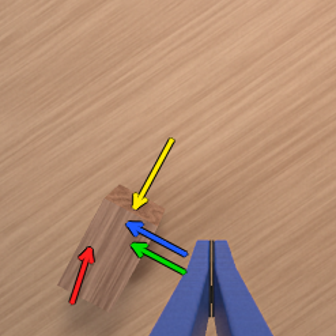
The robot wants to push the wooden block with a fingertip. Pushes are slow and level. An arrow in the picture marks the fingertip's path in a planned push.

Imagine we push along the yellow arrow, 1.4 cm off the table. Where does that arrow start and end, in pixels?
From [171, 140] to [135, 206]

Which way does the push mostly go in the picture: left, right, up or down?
down

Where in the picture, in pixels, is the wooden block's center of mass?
[115, 244]

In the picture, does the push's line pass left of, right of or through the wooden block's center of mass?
Through it

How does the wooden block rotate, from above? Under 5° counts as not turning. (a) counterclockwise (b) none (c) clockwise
b
